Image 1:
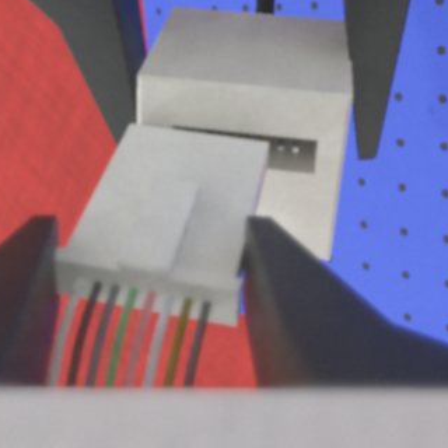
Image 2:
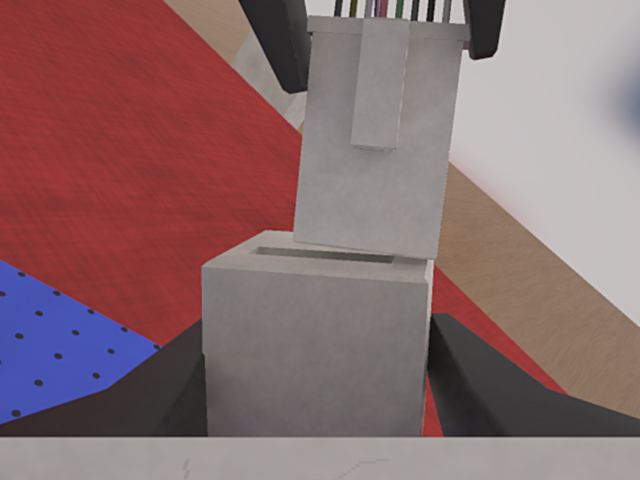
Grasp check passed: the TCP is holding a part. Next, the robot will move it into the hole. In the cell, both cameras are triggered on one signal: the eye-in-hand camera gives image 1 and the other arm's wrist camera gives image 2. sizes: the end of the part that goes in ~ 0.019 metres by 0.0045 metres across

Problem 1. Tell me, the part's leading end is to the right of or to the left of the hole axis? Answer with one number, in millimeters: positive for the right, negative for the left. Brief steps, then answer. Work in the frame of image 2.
Tip at (364, 249), hole at (321, 254)
Gap along the axis ≈ 1.2 mm
Pushed straight in, it lands at (364, 258)
Its miss has a component of 43.1 px to the right
Scale that way ≈ 7.37 px/mm
Offset = 43.1 / 7.37 = 5.8 mm
Answer: 5.8

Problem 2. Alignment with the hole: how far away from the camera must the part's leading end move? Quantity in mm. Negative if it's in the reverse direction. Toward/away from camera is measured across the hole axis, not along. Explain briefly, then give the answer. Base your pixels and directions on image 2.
Image 2: tip at (364, 249), hole at (321, 254)
Image 1: tip at (198, 145), hole at (243, 149)
Let g be the gap along the axis, d the offset away from image 2's camera, and s the offset to the right in image 2
s ≈ 5.8 mm
In image 2 it looks 0.8 mm out along the axis: 0.98 g + 0.21 d - 0.01 s = 0.8
In image 1 it looks 0.6 mm out along the axis: 0.48 g + 0.85 d + 0.23 s = 0.6
Solving: g = 1.2 mm, d = -1.5 mm
Answer: 1.5

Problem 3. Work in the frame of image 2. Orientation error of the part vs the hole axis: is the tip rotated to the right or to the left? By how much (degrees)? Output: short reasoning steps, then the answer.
Tip at (364, 249)
20 mm back along its center line: (381, 98)
If it were straight, that would be at (370, 96)
The difference has a component of 11.7 px to the right
At about 7.76 px/mm, that's 11.7 / 7.76 = 1.5 mm
Its tail end leans asin(1.5 / 20) = 4° that way, so its tip points to the left
Answer: 4° left

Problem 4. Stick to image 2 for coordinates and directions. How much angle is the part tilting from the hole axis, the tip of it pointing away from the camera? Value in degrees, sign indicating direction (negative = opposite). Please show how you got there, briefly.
If it were straight, the part would be seen about 79° from end-on
It's seen about 83° from end-on
Its tail end leans 83 - 79 = 4° further from the camera, so its tip points nearer to the camera
Answer: -4
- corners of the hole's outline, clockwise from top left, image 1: (172, 125), (318, 140), (314, 174), (171, 158)
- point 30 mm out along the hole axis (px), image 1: (216, 284)
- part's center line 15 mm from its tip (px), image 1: (173, 212)
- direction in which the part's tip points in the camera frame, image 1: [0.25, -0.51, 0.82]
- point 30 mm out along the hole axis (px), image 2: (327, 25)
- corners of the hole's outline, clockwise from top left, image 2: (246, 253), (258, 246), (395, 255), (391, 263)
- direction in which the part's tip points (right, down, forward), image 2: [-0.10, 0.99, 0.11]
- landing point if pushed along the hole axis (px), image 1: (199, 141)

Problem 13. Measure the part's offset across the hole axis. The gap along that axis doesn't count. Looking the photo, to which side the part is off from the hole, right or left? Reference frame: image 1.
Left

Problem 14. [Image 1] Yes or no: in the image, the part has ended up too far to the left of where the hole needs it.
Yes
